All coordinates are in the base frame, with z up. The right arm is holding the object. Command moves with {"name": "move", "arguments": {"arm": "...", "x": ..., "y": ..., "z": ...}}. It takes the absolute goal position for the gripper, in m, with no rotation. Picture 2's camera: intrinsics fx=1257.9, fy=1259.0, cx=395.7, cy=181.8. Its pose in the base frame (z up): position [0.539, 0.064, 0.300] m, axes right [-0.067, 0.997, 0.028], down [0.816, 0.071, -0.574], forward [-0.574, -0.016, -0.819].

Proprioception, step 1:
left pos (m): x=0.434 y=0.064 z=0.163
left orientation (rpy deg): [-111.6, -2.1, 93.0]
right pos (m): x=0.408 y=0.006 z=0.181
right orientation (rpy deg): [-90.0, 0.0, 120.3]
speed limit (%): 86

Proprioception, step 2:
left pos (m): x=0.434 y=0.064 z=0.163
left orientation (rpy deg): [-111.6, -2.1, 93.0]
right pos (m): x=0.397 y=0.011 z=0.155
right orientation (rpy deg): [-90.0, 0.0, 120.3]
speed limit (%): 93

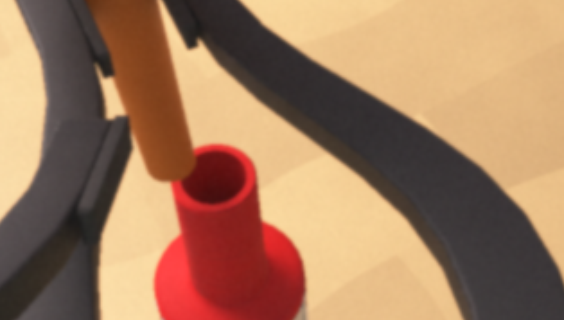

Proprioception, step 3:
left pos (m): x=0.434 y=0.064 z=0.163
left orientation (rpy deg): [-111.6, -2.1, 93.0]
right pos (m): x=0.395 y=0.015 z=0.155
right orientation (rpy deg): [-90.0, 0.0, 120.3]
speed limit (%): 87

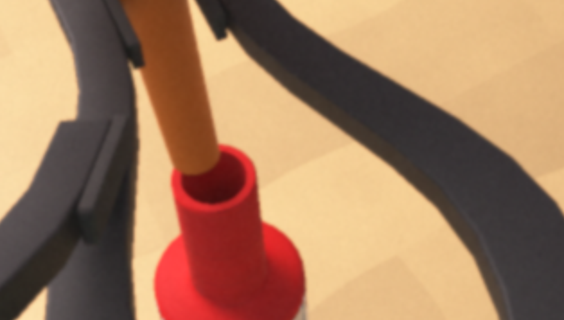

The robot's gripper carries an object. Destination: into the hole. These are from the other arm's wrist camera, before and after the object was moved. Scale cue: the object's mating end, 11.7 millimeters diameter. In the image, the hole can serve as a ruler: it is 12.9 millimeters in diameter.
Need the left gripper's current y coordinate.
0.064
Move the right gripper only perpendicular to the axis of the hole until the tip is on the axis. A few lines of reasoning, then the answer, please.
Now at x=0.395 y=0.015 z=0.155
Move by x=-0.001 y=0.002 z=0.000
x: 0.395 - 0.001 = 0.394
y: 0.015 + 0.002 = 0.017
z: 0.155 + 0.000 = 0.155
Final answer: {"name": "move", "arguments": {"arm": "right", "x": 0.394, "y": 0.017, "z": 0.155}}
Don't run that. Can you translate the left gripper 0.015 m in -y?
{"name": "move", "arguments": {"arm": "left", "x": 0.434, "y": 0.049, "z": 0.163}}
